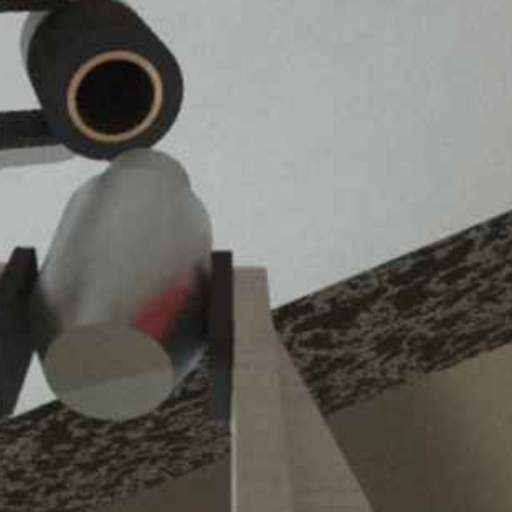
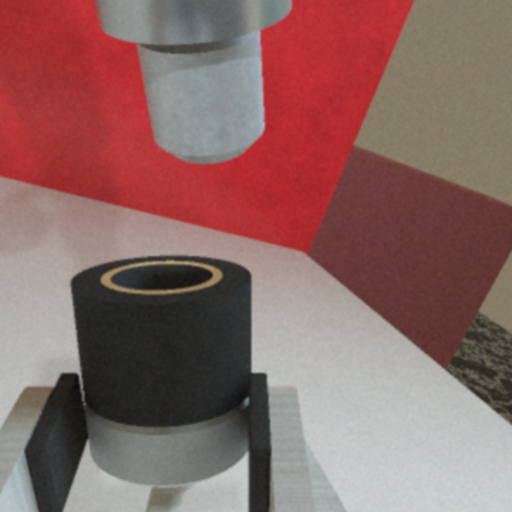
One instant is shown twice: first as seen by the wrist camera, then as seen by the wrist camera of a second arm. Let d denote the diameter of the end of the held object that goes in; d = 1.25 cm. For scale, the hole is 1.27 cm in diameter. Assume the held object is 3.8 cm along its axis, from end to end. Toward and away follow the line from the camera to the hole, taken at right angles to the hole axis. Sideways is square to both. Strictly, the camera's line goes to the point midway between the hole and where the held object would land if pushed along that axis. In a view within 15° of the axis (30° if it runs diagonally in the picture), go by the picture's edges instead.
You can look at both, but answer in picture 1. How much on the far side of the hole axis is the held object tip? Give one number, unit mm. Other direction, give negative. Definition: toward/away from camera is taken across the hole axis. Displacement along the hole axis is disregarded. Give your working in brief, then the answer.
Picture 1: tip at x=147, y=182, hole at x=115, y=97
Picture 2: tip at x=210, y=145, hole at x=162, y=276
Let g be the gap along the axis, d the offset away from picture 1's camera, and s the offset to the right in picture 1
s ≈ -2.4 mm
In picture 1 it looks 12.3 mm out along the axis: 0.46 g + 0.89 d + 0.02 s = 12.3
In picture 2 it looks 14.7 mm out along the axis: 0.96 g + 0.08 d + 0.25 s = 14.7
Solving: g = 15.4 mm, d = 5.9 mm
Answer: 5.9
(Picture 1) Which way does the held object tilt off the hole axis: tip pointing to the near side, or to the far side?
far side
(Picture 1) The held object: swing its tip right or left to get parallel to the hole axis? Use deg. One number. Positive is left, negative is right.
18
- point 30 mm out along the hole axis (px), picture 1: x=179, y=198
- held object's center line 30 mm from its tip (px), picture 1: x=120, y=316
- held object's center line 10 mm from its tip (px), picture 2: x=200, y=54
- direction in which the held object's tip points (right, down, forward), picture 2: [0.07, 0.72, 0.69]
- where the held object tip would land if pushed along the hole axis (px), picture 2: x=214, y=275
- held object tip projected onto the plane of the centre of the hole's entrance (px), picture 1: x=119, y=134
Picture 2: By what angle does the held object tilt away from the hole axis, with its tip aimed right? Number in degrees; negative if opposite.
6
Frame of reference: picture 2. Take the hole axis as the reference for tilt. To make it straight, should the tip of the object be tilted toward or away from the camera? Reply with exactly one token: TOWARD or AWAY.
TOWARD
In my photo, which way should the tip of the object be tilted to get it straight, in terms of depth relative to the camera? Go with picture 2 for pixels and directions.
Toward the camera
